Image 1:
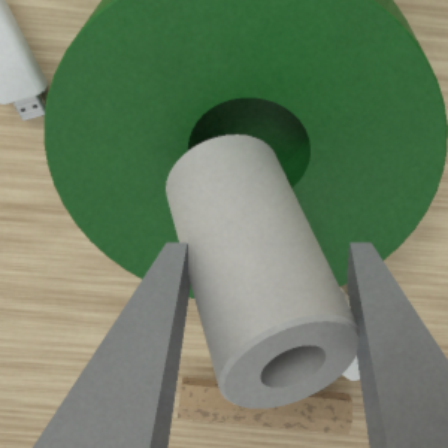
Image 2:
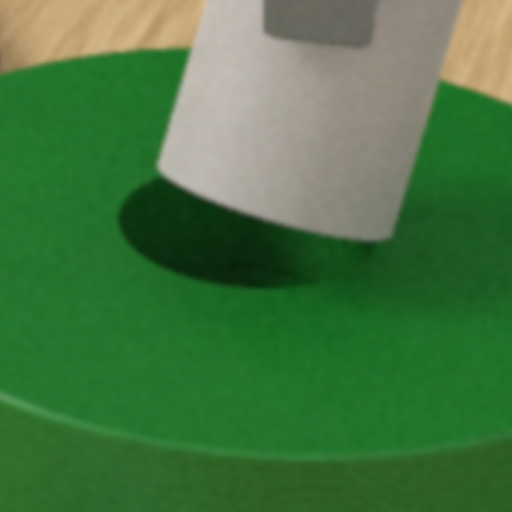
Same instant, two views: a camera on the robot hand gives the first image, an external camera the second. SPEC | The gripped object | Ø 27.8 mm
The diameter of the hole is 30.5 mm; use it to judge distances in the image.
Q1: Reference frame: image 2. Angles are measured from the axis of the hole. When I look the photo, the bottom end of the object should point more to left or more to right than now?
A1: right

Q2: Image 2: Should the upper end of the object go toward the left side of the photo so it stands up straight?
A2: Yes

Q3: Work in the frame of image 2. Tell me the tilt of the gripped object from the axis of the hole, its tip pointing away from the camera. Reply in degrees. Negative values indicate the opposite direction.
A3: -17.4

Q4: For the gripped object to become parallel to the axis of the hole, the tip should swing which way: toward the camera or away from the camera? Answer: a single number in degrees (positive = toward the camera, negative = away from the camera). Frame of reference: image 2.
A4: -17.4

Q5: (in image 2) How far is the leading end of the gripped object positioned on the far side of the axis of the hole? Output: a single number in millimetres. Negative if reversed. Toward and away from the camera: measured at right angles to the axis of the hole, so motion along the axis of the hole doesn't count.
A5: -6.4

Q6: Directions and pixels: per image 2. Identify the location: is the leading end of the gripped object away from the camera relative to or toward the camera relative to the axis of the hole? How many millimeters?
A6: 6.4 mm toward

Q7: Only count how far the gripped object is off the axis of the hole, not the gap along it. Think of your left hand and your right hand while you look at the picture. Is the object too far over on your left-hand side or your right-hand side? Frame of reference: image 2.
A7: It's too far over on the right-hand side.

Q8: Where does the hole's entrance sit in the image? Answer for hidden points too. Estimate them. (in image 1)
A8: (249, 152)

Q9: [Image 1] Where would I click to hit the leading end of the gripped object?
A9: (223, 179)

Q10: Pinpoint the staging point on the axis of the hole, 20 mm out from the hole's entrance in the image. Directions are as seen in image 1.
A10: (246, 200)

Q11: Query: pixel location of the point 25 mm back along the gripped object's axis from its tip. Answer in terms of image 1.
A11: (253, 260)

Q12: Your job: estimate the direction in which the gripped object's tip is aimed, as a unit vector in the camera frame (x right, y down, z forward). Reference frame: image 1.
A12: [-0.31, -0.58, 0.76]

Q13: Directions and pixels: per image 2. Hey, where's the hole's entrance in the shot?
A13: (247, 225)

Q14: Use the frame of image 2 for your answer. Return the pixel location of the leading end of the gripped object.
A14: (274, 199)

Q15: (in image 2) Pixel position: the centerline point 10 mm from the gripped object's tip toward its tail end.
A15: (299, 116)

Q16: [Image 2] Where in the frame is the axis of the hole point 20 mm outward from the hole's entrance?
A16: (260, 71)

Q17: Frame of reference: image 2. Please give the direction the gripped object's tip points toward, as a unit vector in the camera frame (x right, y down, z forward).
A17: [-0.27, 0.94, 0.18]

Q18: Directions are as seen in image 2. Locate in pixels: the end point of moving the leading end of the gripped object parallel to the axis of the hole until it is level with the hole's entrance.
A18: (270, 253)

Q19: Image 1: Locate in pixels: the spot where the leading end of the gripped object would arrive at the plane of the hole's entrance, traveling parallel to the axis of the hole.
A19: (225, 163)
